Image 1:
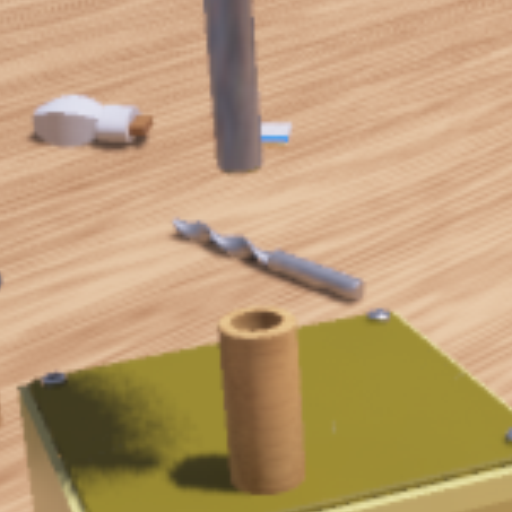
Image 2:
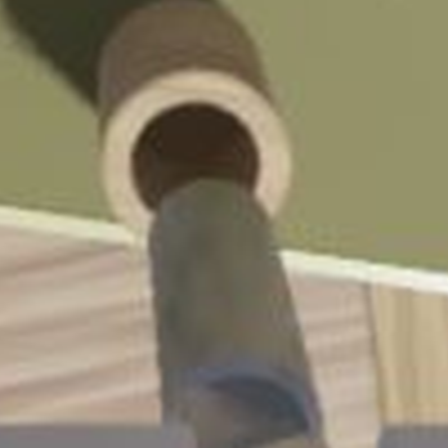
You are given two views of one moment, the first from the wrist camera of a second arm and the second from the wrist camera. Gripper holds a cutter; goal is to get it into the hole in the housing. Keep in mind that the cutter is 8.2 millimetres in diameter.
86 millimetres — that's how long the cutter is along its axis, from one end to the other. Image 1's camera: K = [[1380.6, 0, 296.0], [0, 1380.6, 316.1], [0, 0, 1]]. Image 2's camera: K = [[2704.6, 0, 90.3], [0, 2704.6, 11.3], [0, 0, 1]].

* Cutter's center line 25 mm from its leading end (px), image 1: [229, 26]
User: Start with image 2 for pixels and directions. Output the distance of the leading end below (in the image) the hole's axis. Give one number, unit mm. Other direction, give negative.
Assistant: -1.9
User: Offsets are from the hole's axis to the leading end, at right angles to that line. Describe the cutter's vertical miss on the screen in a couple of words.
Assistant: Too far up
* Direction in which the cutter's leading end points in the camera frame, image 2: [0.00, -0.18, 0.98]
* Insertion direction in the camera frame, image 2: [0.00, -0.18, 0.98]
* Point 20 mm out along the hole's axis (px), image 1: [249, 216]
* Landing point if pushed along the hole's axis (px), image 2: [194, 140]
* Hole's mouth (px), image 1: [256, 320]
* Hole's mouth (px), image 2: [195, 165]
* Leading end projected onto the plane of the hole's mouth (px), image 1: [251, 317]
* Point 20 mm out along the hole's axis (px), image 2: [206, 234]
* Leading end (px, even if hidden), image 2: [211, 237]
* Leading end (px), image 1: [240, 169]
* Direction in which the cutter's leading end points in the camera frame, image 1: [0.06, 0.92, 0.38]
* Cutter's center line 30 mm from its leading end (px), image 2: [235, 382]
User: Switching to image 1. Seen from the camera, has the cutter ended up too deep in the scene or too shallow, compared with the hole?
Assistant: Too deep
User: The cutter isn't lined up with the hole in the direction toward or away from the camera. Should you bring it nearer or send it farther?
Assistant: Nearer
